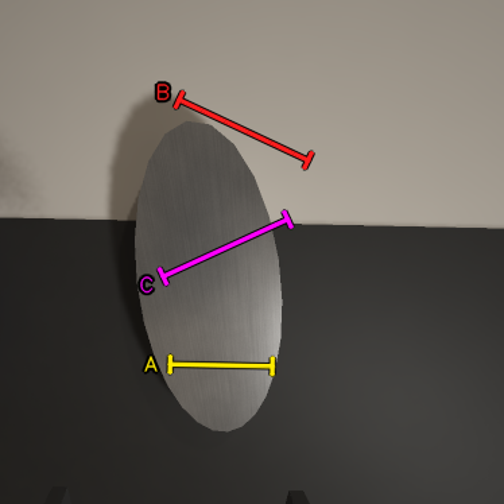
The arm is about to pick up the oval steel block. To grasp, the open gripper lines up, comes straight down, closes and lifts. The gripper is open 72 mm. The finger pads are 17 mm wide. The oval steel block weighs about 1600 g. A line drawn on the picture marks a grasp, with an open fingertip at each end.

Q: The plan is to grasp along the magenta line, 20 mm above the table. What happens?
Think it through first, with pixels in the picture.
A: Open fingertips: [163, 276] and [287, 219]
Way in: clear.
Between the pads: nothing. They close 4 mm short of it.
Answer: The fingers miss it, and close on air.
